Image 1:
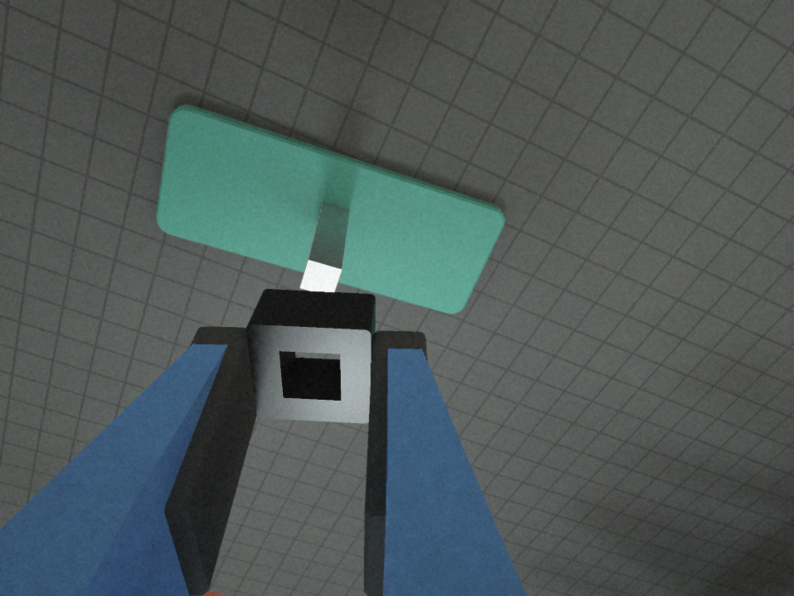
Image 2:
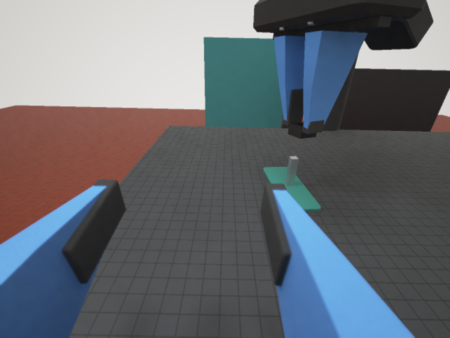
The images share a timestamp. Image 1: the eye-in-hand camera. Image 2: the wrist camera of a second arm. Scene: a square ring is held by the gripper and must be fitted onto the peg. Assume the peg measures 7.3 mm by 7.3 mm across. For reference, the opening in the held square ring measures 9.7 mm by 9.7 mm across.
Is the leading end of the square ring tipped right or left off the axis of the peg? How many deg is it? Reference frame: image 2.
right, 1 deg

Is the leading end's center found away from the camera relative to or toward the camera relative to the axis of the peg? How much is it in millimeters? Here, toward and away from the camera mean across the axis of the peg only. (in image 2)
toward, 0.4 mm

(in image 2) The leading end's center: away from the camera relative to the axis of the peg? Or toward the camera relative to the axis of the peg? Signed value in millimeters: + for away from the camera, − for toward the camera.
-0.4

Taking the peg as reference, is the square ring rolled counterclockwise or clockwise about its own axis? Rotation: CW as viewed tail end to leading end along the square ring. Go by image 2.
counterclockwise

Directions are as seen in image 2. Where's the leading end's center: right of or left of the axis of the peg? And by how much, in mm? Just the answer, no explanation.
right, 3.4 mm

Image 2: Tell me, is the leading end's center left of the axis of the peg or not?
no
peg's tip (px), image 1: (320, 278)
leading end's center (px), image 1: (321, 337)
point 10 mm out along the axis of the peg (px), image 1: (315, 303)
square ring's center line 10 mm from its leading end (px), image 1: (312, 372)
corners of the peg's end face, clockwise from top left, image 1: (308, 260), (341, 269), (332, 296), (300, 287)
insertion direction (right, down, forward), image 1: [-0.01, -0.53, 0.85]
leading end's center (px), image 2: (301, 135)
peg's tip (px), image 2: (294, 157)
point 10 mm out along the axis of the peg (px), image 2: (295, 148)
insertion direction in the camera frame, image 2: [-0.02, 0.89, 0.45]
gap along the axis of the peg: 24.3 mm
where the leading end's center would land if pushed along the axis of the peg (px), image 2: (297, 158)
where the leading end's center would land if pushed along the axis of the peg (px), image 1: (332, 270)
